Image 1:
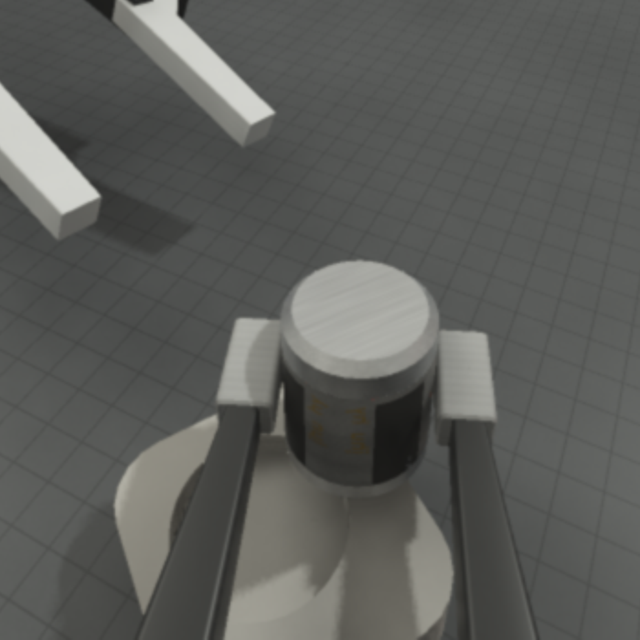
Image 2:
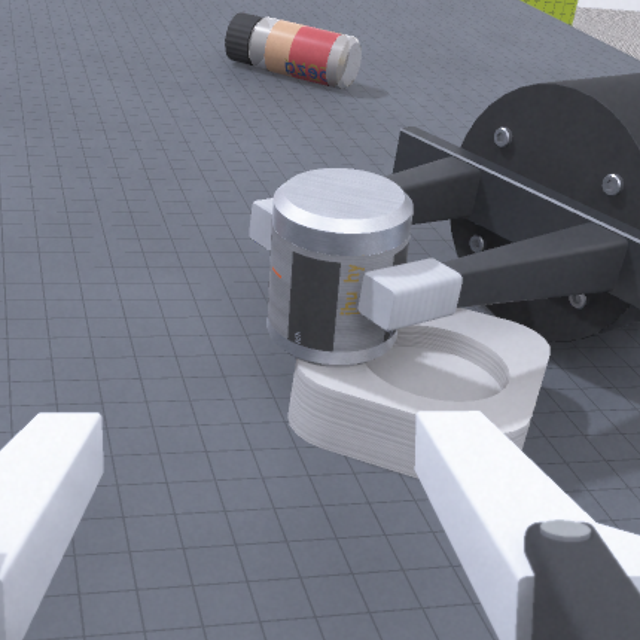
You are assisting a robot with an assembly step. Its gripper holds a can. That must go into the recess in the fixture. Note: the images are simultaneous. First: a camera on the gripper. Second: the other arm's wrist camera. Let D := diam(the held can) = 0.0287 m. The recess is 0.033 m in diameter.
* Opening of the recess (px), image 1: x=260, y=518
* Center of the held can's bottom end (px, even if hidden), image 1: x=356, y=436
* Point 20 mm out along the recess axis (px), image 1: x=255, y=457
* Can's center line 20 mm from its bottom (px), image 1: x=358, y=365
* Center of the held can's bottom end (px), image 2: x=331, y=335
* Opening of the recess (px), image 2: x=434, y=361
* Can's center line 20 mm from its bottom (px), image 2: x=338, y=256
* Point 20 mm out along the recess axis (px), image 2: x=453, y=279
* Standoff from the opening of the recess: 1 mm
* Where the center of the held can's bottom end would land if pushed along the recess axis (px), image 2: x=330, y=341
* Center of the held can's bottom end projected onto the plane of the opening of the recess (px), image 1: x=356, y=440
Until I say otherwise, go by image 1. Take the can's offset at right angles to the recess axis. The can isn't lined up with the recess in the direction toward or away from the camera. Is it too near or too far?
Too far
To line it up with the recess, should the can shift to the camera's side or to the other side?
the camera's side
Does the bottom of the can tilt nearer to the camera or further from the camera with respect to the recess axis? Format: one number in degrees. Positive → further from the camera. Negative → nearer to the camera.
-5.9
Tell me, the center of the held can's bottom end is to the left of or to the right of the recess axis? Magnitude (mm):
Right, 19 mm
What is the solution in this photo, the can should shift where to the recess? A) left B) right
A
